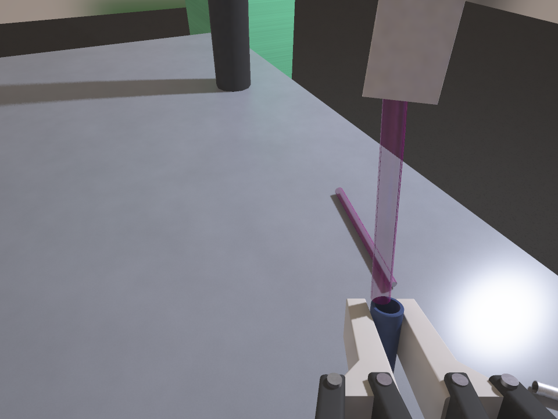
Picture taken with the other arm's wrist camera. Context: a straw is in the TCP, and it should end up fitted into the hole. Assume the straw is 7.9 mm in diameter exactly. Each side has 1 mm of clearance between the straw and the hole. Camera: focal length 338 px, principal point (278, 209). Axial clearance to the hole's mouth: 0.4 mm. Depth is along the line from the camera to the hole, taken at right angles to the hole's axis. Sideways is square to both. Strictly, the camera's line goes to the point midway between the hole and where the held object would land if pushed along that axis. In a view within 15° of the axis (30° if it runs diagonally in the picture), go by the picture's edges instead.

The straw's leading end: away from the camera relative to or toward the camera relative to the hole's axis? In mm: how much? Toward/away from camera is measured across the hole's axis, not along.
away, 3.2 mm
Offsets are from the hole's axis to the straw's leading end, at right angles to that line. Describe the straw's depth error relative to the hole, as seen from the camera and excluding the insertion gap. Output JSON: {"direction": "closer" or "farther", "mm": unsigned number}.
{"direction": "farther", "mm": 3.2}
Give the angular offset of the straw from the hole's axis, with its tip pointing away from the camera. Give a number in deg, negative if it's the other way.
1.7
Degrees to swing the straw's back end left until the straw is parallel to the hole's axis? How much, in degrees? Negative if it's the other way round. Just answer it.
-2.6
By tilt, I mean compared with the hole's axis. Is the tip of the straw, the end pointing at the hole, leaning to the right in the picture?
Yes
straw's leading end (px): (380, 298)
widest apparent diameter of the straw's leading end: 20 px
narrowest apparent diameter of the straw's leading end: 12 px
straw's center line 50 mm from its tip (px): (389, 183)
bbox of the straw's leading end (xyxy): [370, 292, 390, 304]
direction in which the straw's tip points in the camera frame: [0.06, 0.92, 0.39]
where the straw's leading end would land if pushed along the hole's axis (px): (380, 299)
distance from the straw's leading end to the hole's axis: 4.4 mm
